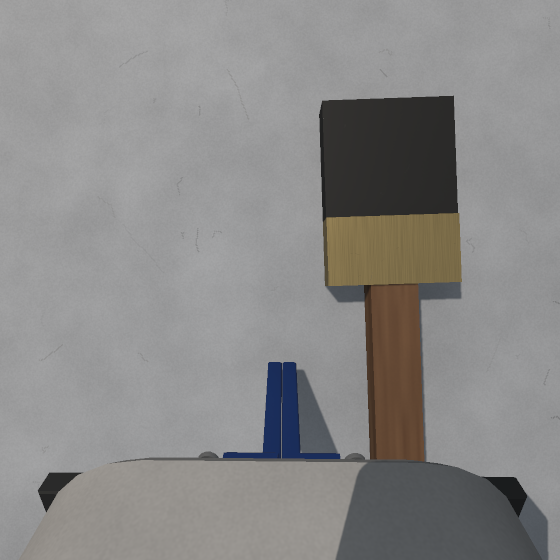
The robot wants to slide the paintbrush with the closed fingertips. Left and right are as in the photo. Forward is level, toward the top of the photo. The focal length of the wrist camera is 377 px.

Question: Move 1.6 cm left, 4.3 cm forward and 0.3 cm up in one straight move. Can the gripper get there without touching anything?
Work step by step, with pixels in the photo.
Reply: Path of the gripper's tip: [282, 371] to [241, 262]
Height above the table: 0.7 cm to 1.0 cm
Nothing is in the way.
Answer: Yes.
